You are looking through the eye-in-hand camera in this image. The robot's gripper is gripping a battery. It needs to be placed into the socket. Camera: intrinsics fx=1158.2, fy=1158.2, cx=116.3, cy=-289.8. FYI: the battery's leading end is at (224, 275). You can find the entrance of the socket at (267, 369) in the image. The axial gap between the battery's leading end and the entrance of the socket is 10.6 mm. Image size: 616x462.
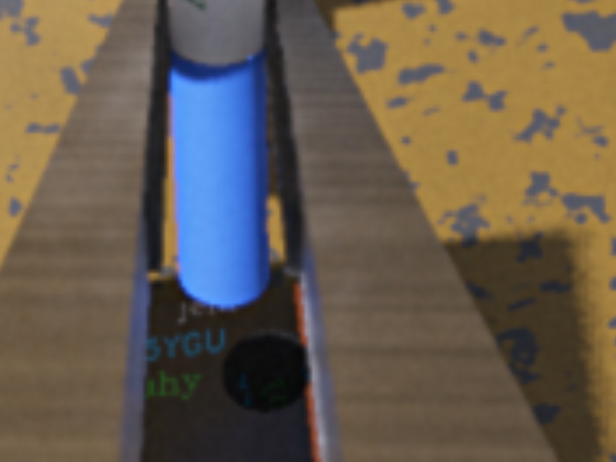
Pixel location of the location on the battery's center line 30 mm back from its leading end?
(217, 45)
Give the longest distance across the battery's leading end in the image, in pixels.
86 px
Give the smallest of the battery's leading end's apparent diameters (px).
61 px
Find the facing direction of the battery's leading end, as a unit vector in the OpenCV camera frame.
[0.05, 0.97, 0.24]
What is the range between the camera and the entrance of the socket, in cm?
15.7 cm
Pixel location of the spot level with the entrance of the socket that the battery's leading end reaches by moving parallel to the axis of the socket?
(242, 342)
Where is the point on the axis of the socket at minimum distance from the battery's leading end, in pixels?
(249, 300)
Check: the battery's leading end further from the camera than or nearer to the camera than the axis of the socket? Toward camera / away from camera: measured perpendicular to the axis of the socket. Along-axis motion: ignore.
Further
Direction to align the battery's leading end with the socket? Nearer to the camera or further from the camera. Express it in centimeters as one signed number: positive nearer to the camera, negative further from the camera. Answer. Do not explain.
0.45
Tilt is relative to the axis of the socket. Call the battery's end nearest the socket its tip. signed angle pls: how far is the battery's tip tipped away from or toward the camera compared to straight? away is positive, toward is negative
-4°
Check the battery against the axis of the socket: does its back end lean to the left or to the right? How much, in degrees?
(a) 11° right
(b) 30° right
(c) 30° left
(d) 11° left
a
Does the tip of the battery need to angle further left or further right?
Further right
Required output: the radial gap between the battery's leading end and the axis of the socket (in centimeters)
0.49 cm
